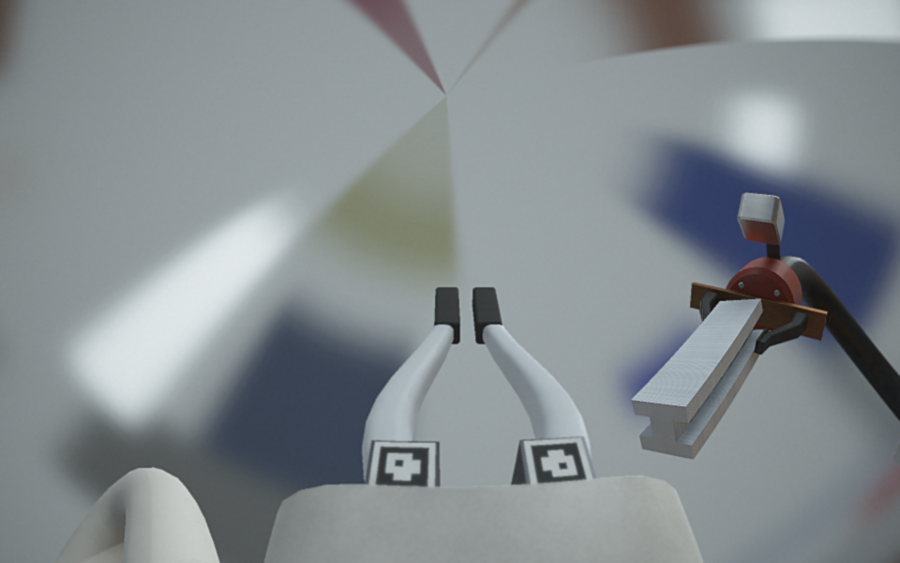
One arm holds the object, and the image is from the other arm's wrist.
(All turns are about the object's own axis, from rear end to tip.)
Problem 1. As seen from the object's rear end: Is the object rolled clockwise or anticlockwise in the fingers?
Clockwise
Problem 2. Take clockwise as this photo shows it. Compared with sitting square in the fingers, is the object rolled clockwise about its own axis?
No
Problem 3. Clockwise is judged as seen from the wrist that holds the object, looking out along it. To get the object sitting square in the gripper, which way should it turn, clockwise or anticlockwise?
Anticlockwise
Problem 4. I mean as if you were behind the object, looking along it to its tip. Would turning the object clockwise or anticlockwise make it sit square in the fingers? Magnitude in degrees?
Anticlockwise, 16°
